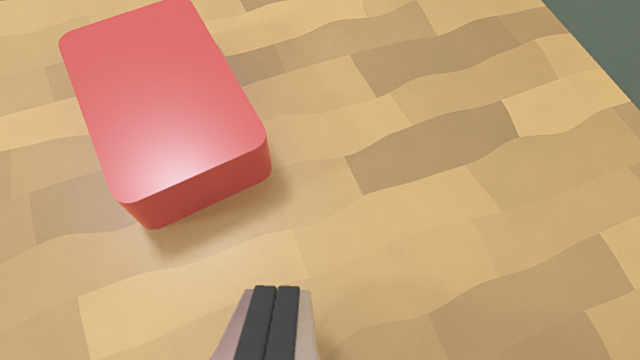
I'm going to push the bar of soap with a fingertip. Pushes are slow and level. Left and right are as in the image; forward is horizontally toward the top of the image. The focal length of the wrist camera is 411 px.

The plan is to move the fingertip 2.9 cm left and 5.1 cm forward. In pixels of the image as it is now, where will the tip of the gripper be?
[199, 170]

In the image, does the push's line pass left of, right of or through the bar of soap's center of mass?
Through it

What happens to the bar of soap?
It slides along with almost no turn.
